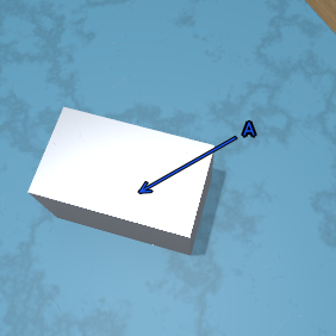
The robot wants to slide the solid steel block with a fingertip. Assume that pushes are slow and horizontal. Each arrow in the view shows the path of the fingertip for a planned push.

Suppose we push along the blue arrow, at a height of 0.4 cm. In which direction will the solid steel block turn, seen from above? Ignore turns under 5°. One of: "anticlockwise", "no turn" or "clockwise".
clockwise
